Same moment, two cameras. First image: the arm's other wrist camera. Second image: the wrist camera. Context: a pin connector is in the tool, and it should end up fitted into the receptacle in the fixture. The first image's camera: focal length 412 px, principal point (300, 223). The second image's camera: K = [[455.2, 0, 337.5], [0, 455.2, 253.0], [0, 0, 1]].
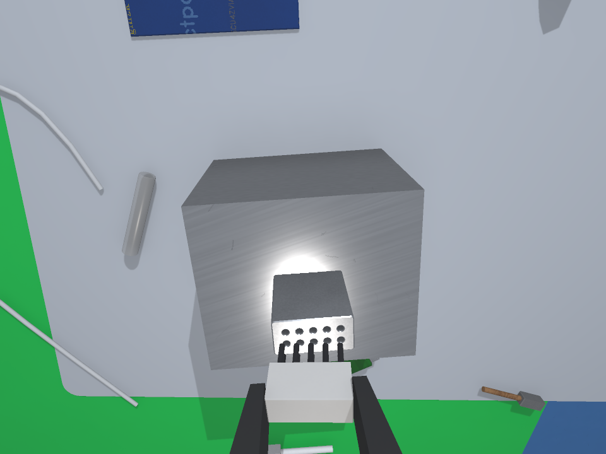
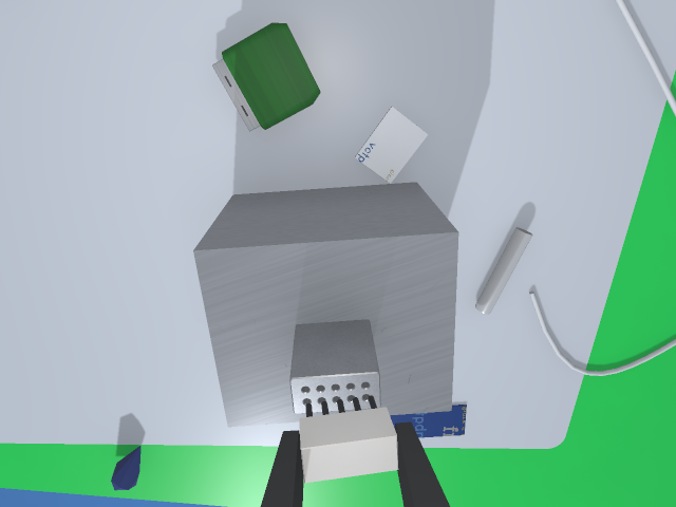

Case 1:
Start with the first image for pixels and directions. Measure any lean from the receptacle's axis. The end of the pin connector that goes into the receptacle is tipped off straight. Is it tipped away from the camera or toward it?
toward
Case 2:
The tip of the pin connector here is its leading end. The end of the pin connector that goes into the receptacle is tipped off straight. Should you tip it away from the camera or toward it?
away
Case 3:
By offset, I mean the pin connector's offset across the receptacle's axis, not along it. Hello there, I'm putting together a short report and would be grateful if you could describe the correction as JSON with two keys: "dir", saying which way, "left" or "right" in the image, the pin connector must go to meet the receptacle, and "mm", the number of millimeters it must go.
{"dir": "right", "mm": 1.2}
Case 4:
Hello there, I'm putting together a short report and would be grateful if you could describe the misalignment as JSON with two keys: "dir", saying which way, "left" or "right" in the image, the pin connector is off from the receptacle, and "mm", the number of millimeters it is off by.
{"dir": "left", "mm": 1.2}
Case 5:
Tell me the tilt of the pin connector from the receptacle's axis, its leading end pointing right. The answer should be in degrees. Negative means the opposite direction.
5.1
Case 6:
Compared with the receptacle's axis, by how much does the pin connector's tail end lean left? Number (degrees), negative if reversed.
5.1
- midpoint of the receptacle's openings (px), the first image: (313, 336)
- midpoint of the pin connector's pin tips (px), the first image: (311, 350)
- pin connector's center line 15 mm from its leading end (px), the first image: (310, 385)
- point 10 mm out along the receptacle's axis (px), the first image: (315, 354)
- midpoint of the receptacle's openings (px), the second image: (336, 393)
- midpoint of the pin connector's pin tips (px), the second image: (340, 408)
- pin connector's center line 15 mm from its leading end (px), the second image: (346, 438)
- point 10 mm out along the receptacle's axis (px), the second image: (337, 414)
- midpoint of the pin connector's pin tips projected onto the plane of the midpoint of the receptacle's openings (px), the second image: (339, 393)
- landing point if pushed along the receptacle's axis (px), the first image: (310, 336)
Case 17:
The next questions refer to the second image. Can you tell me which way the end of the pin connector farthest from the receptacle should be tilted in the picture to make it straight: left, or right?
Left
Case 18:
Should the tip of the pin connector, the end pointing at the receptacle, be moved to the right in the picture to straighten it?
Yes
